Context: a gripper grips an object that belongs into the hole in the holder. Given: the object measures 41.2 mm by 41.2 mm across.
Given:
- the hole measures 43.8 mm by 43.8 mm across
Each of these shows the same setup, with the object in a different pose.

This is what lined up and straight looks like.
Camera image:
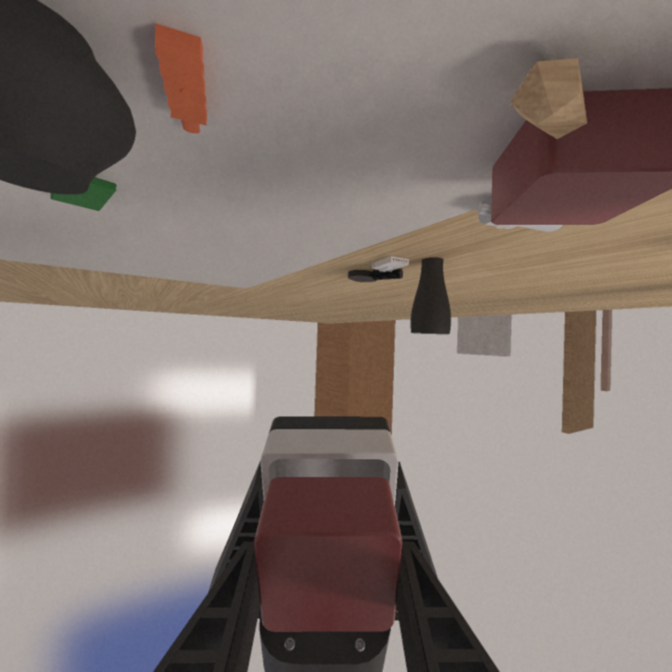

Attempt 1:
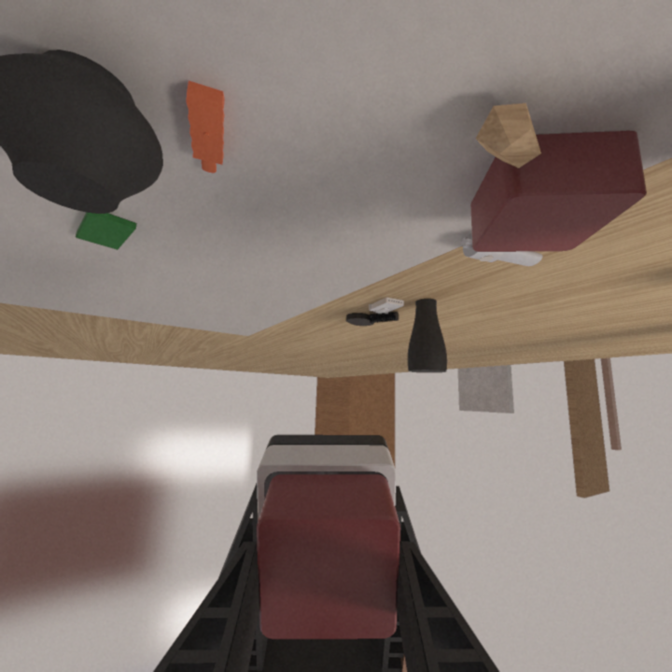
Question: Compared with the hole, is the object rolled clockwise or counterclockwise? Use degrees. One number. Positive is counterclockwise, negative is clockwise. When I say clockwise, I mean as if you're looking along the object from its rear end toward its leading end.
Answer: 0
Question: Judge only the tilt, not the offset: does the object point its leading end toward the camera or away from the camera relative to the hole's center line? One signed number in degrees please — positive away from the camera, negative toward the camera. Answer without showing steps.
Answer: 0
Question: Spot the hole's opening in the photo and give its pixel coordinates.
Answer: (326, 527)
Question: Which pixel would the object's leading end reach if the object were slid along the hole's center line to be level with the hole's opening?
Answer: (329, 526)
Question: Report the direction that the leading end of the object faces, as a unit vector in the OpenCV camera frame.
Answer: [-0.01, -0.15, 0.99]

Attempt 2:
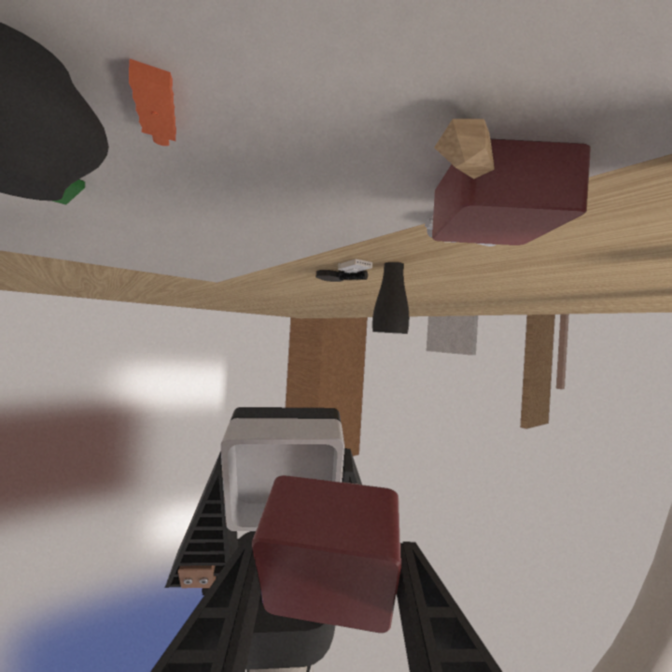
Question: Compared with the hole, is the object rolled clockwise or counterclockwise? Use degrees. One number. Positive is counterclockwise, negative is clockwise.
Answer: 3
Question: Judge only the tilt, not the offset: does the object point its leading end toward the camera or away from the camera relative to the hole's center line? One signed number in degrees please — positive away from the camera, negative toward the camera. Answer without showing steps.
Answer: -8
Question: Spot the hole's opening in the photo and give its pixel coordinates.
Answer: (283, 487)
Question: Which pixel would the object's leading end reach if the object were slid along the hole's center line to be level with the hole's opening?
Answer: (331, 473)
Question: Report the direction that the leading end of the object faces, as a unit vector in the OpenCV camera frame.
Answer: [0.14, -0.46, 0.88]

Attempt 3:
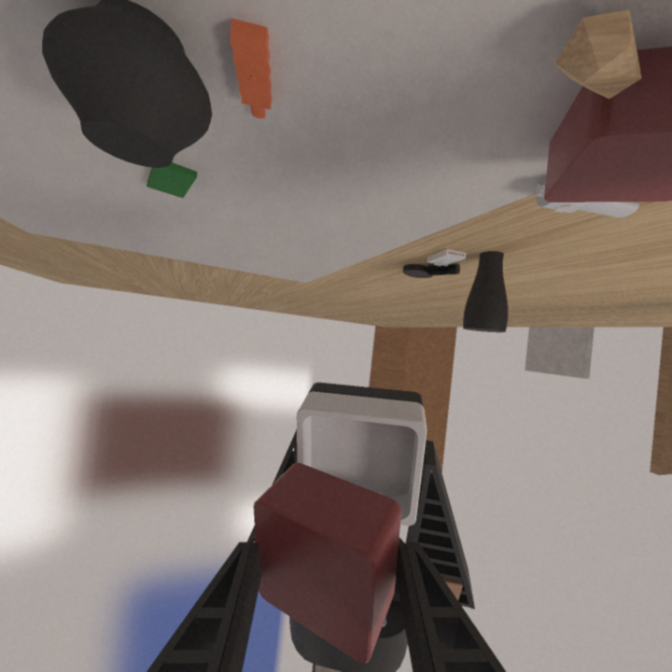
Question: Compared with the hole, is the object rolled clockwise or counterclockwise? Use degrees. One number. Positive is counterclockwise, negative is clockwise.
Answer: 1
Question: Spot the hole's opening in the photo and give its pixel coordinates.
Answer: (357, 469)
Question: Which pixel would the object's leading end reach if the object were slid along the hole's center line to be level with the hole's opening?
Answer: (349, 489)
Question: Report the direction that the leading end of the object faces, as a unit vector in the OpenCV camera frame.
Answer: [0.48, -0.24, 0.84]

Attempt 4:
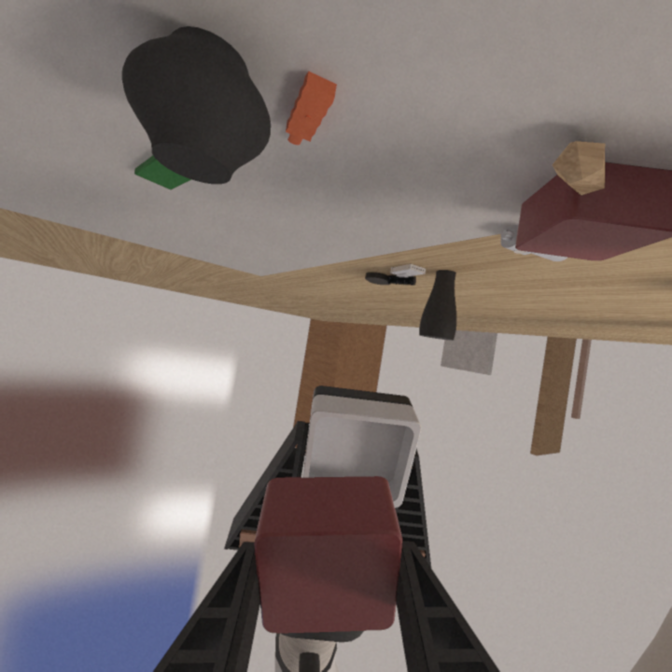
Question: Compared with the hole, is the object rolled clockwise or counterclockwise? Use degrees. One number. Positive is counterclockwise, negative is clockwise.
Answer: 7
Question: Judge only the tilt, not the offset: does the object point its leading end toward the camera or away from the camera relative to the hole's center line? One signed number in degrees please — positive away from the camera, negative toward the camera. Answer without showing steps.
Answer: 0
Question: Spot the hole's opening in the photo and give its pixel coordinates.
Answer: (358, 462)
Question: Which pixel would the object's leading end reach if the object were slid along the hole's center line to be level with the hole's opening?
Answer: (329, 458)
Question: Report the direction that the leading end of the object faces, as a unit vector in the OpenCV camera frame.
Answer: [-0.03, -0.32, 0.95]

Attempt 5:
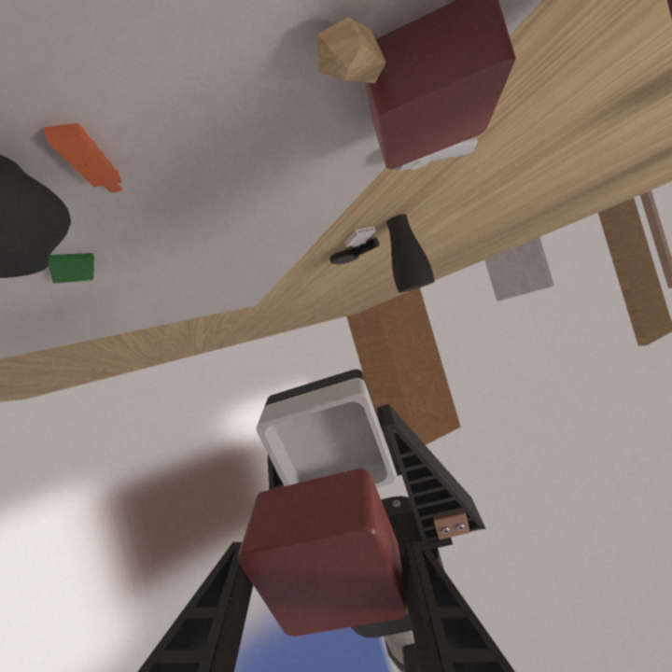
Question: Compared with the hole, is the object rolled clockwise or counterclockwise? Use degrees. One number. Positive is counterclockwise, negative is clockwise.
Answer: 0
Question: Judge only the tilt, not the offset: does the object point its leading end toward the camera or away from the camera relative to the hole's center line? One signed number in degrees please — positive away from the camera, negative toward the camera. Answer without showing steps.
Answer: -2
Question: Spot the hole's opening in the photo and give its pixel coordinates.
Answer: (327, 455)
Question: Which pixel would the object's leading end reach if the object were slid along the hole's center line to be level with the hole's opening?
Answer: (330, 464)
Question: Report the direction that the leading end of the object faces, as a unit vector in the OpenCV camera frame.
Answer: [0.03, -0.37, 0.93]

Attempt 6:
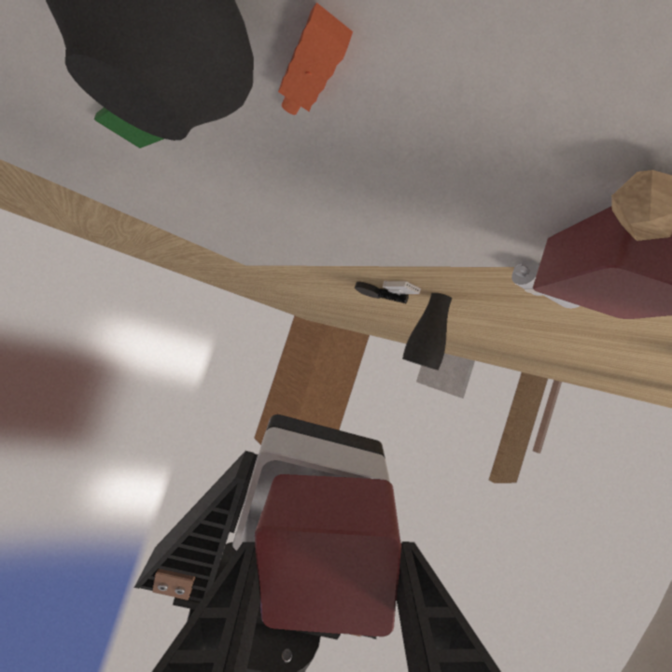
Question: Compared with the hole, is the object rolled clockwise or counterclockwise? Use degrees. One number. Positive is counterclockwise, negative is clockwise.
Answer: 17
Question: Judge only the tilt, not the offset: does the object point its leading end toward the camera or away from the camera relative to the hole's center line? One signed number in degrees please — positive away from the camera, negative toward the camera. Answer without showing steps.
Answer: 1
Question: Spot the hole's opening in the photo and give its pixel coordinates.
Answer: (309, 518)
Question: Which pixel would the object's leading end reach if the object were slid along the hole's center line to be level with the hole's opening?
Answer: (332, 513)
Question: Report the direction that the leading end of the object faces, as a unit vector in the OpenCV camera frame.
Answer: [0.06, -0.30, 0.95]

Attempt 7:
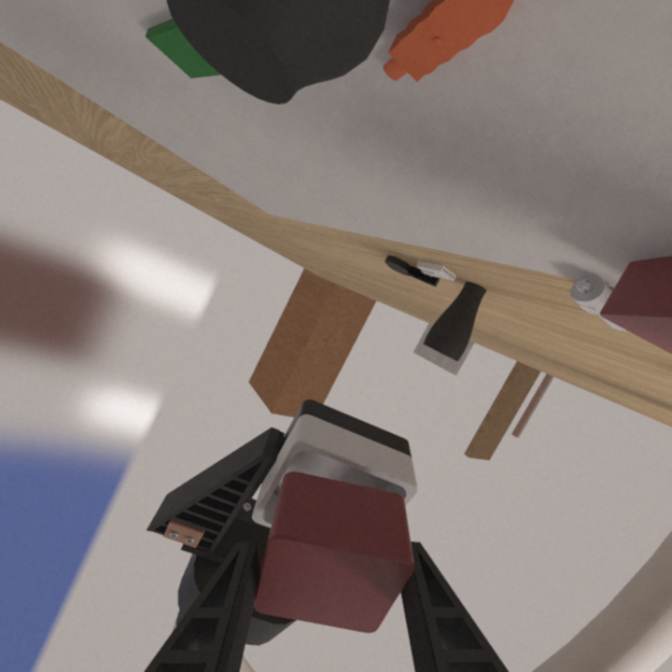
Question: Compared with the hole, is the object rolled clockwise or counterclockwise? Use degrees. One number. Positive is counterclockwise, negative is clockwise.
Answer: 12
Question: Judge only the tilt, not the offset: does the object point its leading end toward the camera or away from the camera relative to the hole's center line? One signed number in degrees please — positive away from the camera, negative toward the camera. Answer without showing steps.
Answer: 0
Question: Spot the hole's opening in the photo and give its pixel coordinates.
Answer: (331, 505)
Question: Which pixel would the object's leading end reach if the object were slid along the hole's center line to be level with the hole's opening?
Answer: (334, 501)
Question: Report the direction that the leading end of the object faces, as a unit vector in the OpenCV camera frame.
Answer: [0.06, -0.44, 0.90]
